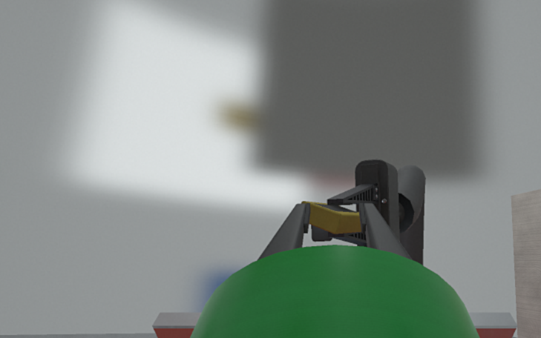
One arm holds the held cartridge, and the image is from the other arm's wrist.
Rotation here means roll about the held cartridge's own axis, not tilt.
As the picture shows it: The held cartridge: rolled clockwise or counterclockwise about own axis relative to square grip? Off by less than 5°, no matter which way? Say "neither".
clockwise

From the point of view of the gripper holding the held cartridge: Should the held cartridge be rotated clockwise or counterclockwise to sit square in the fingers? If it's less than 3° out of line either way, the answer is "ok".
clockwise

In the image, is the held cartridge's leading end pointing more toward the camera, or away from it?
toward
